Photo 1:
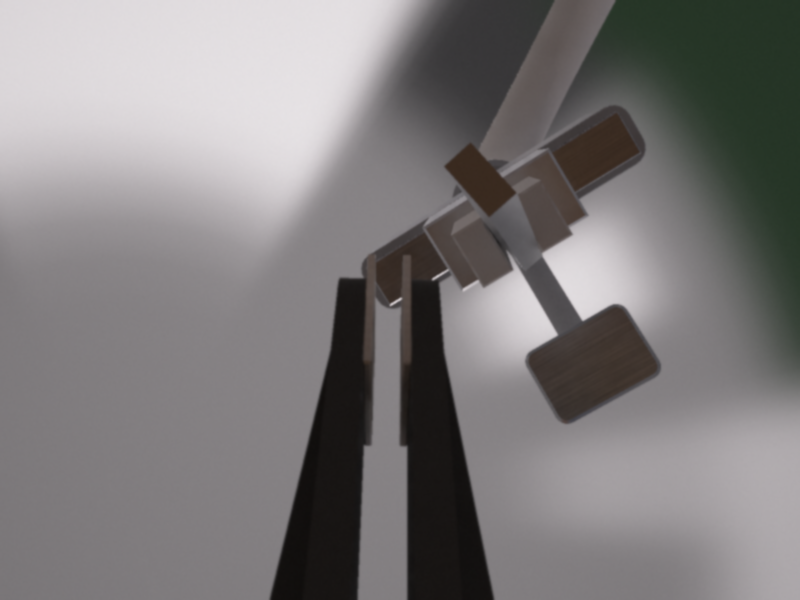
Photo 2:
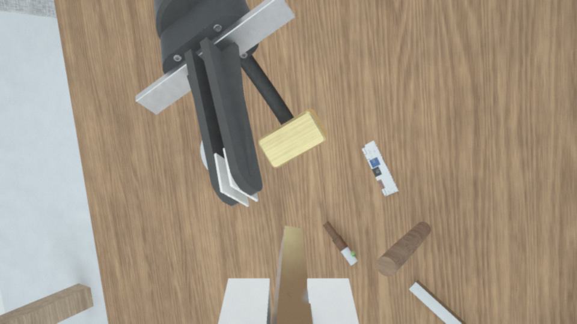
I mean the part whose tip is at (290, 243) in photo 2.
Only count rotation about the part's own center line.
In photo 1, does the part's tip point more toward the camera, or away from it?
Toward
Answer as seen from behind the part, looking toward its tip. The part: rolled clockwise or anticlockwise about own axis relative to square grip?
Clockwise
